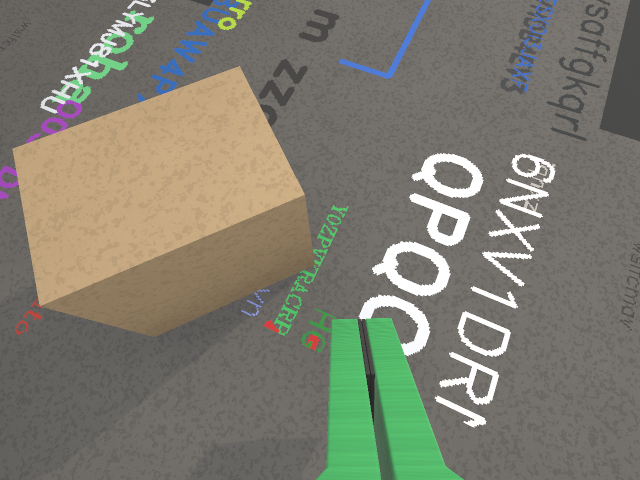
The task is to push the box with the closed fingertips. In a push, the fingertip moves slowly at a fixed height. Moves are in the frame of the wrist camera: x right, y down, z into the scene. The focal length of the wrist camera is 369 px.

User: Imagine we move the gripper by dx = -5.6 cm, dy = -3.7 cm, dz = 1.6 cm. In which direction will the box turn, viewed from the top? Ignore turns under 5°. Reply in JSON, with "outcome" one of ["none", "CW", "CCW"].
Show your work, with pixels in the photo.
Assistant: The push goes from (361, 345) to (210, 236).
In the photo, it goes mostly left.
The center of mass is at (192, 217). Projected to the push's height, it's at (197, 223).
The push's line passes through the center of mass.
Pushing left, through the center of mass, slides it with almost no turn.
Answer: {"outcome": "none"}

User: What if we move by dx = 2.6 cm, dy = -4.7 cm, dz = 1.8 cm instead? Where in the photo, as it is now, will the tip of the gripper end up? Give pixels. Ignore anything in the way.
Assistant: (424, 208)

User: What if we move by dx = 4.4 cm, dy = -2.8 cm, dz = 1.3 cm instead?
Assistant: (475, 261)

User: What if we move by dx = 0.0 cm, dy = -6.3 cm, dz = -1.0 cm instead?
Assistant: (364, 152)

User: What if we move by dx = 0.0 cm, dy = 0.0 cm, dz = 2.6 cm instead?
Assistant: (354, 327)

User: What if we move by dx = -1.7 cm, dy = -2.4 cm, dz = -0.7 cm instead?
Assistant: (309, 275)
